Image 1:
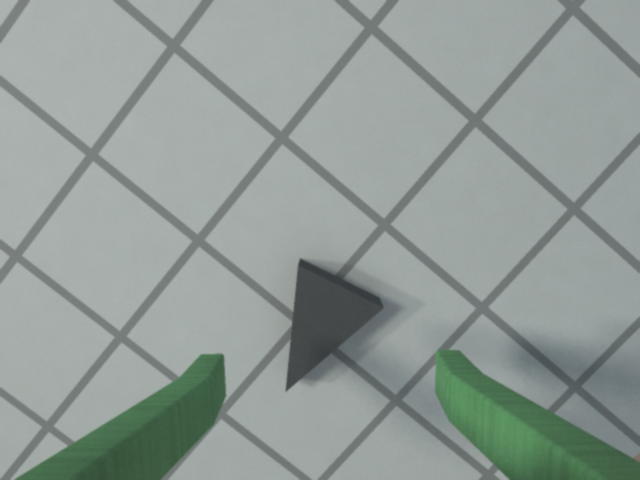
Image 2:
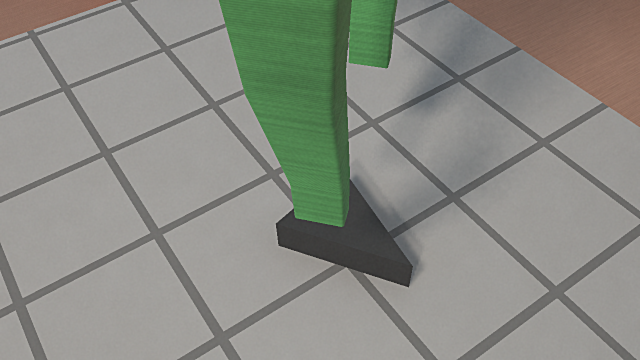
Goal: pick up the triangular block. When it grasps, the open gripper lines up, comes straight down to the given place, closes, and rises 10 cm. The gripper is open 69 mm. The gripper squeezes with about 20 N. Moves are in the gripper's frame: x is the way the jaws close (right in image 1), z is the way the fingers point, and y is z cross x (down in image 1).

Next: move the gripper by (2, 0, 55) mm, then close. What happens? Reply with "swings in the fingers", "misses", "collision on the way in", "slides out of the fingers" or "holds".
holds

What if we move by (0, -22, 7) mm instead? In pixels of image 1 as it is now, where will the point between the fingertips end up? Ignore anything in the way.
(327, 304)

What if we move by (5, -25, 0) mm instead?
(344, 301)
